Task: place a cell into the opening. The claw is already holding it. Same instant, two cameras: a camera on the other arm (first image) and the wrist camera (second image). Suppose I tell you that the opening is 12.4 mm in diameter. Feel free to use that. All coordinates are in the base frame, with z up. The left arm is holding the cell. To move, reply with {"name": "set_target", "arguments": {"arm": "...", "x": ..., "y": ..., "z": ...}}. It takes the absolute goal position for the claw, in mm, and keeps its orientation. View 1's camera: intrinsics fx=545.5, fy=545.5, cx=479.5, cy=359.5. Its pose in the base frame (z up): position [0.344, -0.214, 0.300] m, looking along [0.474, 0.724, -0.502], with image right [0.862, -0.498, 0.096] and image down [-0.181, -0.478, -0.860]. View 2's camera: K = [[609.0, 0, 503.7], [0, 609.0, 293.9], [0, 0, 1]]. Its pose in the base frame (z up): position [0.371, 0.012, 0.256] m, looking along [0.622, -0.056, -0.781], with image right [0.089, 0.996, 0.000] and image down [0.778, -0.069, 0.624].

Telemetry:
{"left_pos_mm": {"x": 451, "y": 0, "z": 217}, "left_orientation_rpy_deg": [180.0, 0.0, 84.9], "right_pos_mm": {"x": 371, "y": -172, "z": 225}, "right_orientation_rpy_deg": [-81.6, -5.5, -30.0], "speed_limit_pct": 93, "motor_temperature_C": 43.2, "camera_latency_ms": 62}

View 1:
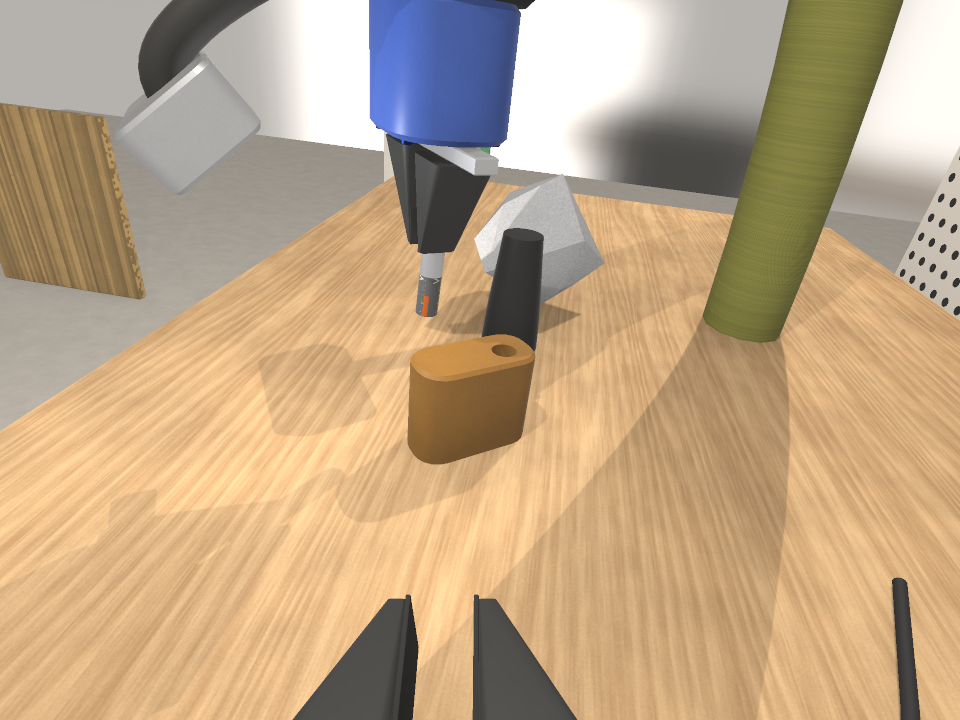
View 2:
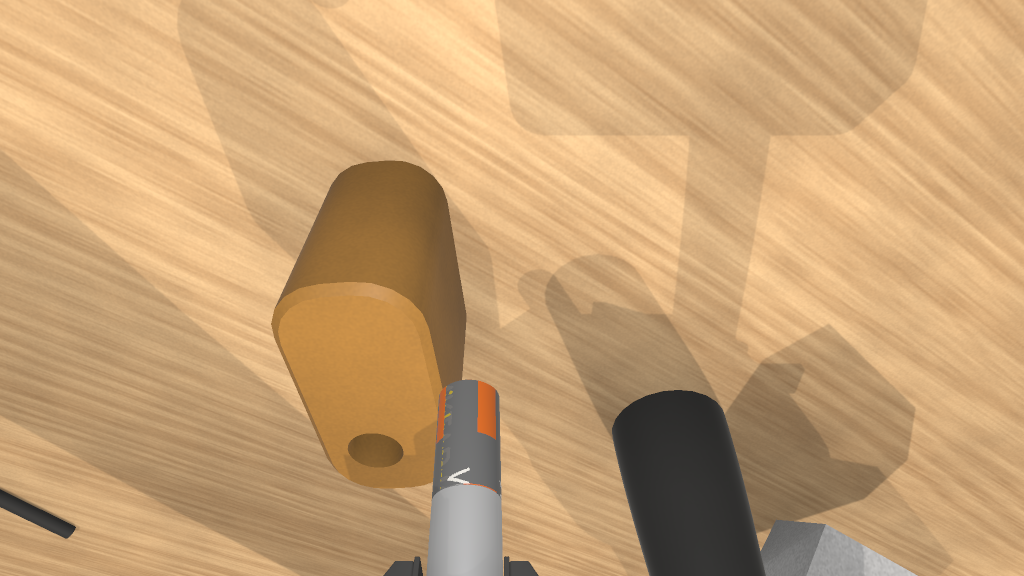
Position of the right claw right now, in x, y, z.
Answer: {"x": 371, "y": -172, "z": 225}

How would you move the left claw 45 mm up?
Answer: {"name": "set_target", "arguments": {"arm": "left", "x": 451, "y": 0, "z": 262}}
